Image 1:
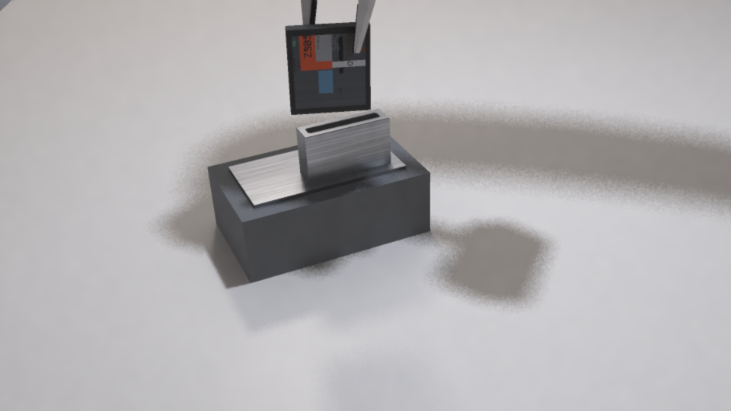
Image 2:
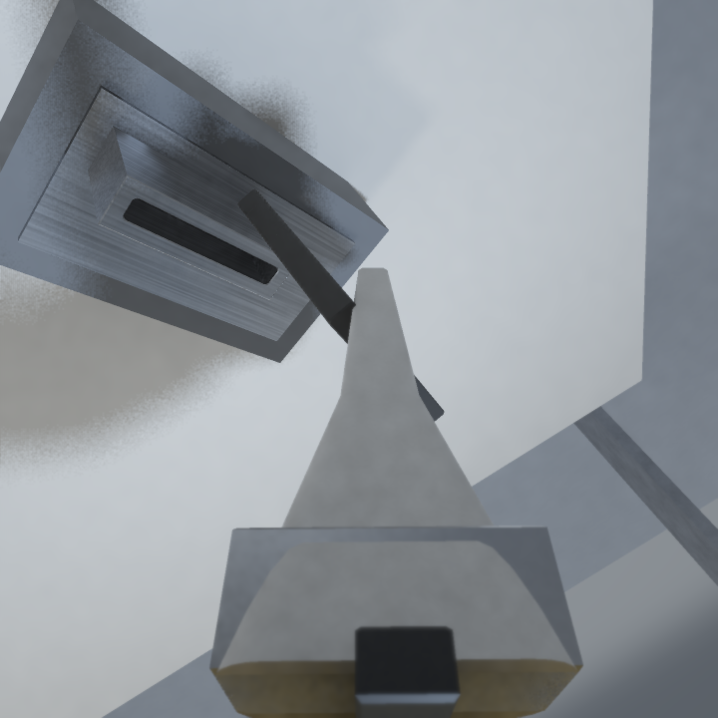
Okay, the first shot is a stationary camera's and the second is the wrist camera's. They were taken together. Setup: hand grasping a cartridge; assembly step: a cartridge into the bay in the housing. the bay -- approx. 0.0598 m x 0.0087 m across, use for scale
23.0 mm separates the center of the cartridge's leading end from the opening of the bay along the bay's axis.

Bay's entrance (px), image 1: x=343, y=122
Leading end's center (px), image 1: x=330, y=110
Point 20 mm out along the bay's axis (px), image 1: x=341, y=99
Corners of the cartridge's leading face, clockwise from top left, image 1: x=290, y=110, x=369, y=105, x=370, y=110, x=291, y=115
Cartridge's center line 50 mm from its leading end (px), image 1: x=328, y=48
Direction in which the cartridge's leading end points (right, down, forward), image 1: [0.01, 0.81, 0.59]
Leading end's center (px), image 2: x=298, y=256
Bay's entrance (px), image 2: x=208, y=246
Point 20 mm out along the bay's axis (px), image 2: x=221, y=277
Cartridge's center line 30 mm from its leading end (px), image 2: x=335, y=301
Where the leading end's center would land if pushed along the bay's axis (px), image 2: x=277, y=222
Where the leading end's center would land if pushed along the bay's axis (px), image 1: x=332, y=138

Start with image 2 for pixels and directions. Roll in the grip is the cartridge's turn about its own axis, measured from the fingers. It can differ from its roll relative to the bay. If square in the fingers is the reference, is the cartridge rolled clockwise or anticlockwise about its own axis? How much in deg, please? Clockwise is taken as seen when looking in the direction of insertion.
Anticlockwise, 29°

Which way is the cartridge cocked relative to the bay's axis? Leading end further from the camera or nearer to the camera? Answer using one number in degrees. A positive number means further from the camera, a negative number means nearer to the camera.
3

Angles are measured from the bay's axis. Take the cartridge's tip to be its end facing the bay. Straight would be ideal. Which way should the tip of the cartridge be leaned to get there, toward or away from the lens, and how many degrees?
Toward the lens, 3°

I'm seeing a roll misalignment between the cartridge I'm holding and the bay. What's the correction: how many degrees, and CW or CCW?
18° CCW

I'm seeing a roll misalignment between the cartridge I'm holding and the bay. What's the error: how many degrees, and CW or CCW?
18° CW

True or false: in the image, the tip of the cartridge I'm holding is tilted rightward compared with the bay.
False

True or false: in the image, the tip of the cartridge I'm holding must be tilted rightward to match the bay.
True

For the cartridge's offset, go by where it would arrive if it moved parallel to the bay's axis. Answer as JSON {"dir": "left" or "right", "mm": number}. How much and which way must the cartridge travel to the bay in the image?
{"dir": "left", "mm": 26.3}
